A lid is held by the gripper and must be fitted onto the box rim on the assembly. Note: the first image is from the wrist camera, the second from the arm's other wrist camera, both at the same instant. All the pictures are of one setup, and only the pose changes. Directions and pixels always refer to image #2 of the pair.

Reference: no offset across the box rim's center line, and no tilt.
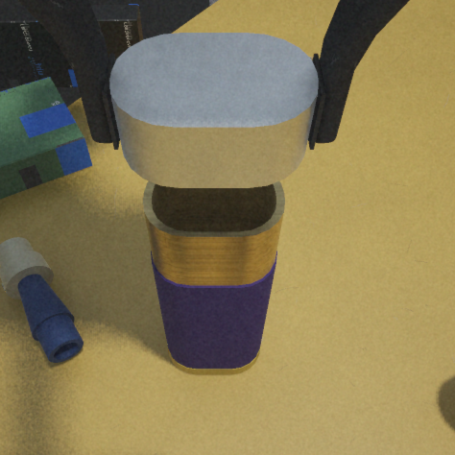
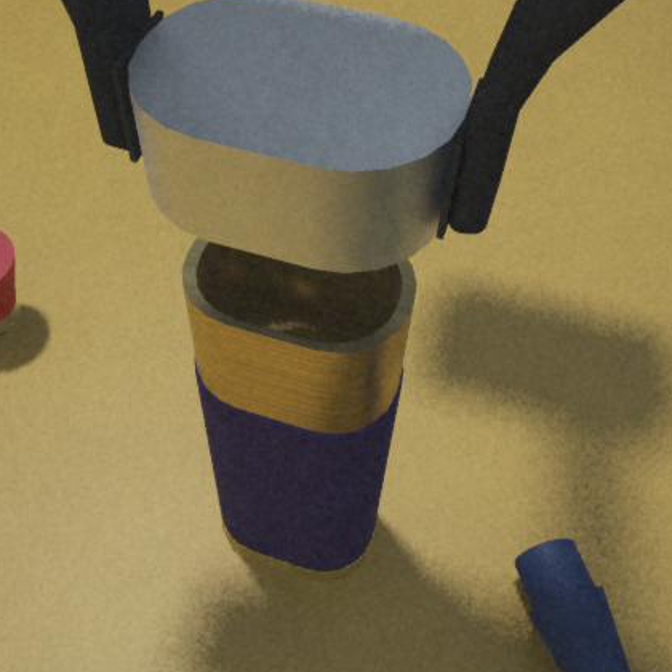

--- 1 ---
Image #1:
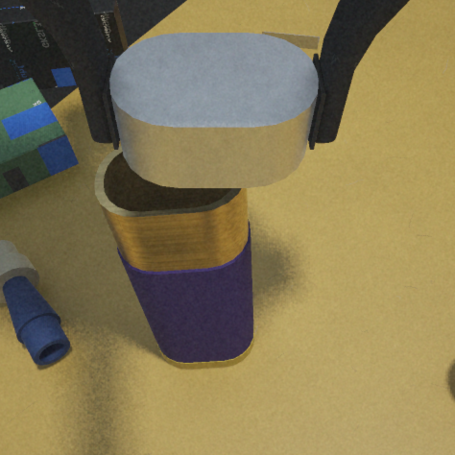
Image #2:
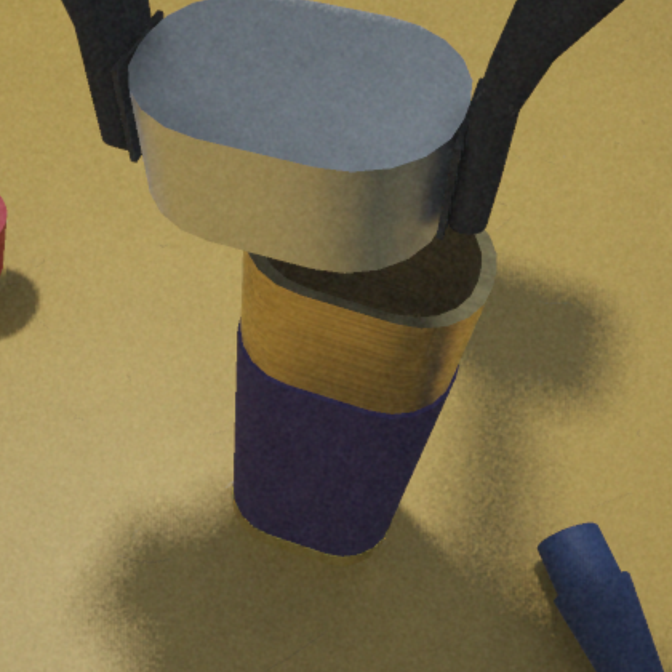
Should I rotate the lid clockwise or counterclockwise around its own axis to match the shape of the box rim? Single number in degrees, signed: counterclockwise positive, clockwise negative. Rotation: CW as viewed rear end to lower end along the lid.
2
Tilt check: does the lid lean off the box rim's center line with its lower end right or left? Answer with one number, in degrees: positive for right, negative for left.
5
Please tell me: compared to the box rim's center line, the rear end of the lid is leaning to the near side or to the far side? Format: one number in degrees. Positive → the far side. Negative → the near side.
1
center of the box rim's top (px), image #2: [371, 243]
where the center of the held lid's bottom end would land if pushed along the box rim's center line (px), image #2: [293, 224]
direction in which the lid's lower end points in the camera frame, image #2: [0.00, 0.56, 0.83]

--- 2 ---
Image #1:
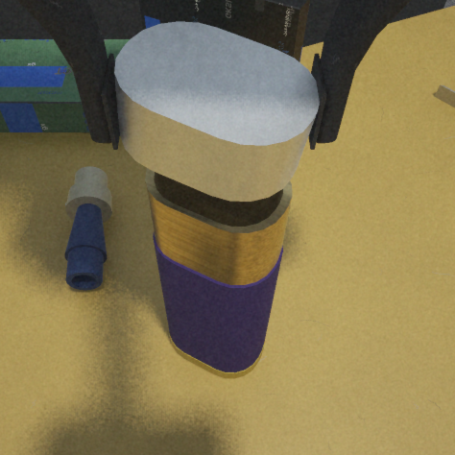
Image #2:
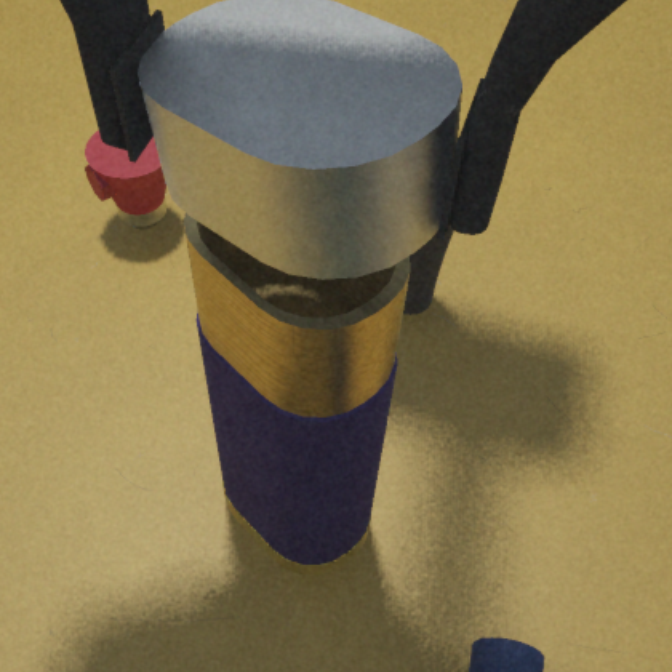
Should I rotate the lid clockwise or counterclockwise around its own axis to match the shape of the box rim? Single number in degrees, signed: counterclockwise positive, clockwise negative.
-4
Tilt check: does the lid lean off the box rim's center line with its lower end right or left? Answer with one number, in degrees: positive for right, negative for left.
5
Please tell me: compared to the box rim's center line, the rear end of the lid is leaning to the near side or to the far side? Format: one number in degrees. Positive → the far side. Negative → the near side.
4
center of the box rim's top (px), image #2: [294, 237]
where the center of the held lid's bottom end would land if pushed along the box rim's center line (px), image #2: [303, 246]
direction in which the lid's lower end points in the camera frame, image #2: [0.08, 0.62, 0.78]

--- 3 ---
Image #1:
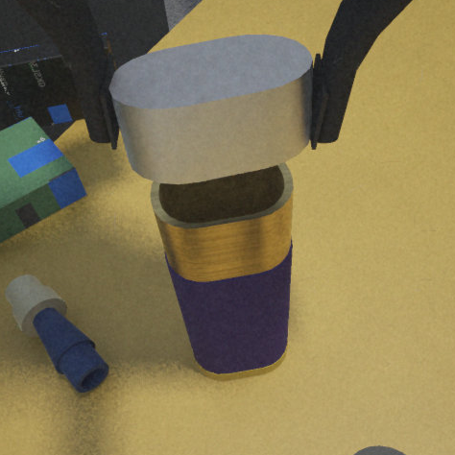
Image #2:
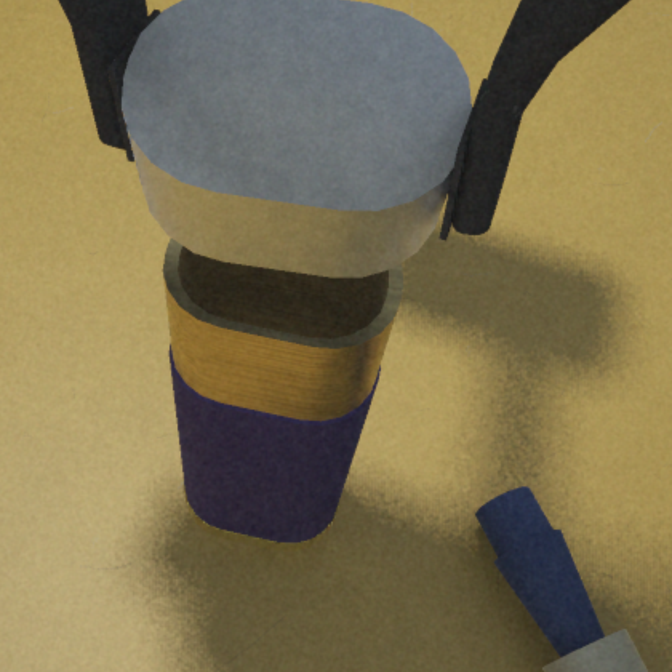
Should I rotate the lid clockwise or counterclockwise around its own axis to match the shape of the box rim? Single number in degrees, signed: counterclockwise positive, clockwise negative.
-4
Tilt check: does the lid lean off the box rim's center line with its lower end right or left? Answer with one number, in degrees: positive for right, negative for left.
1
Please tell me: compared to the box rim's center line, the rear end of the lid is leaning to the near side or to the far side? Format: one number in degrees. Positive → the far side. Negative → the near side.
-10
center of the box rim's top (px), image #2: [284, 269]
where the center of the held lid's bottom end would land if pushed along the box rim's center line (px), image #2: [285, 253]
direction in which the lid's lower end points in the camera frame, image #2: [-0.04, 0.34, 0.94]

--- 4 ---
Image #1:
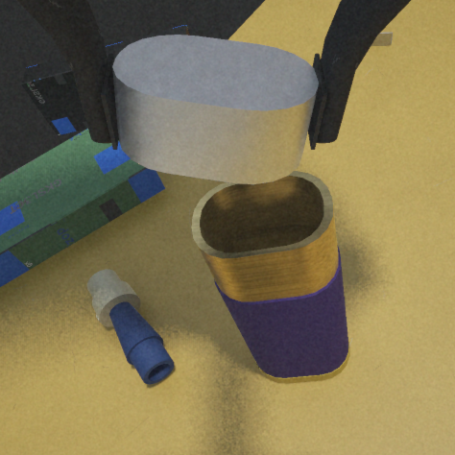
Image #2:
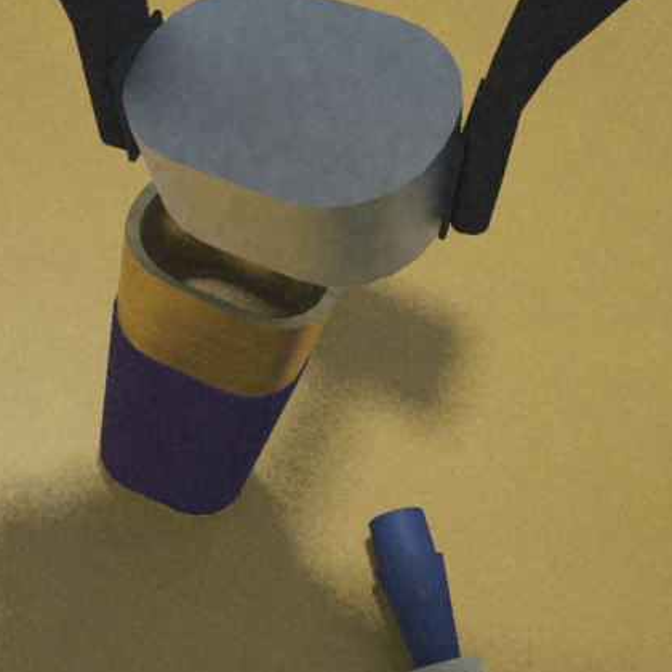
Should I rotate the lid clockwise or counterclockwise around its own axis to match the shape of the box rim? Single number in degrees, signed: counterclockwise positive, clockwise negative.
8
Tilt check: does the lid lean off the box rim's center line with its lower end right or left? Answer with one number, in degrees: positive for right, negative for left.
20
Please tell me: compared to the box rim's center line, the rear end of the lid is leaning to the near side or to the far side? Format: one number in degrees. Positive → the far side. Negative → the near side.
-9
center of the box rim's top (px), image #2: [238, 245]
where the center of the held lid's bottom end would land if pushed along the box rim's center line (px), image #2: [266, 278]
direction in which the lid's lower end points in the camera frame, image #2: [0.12, 0.43, 0.89]
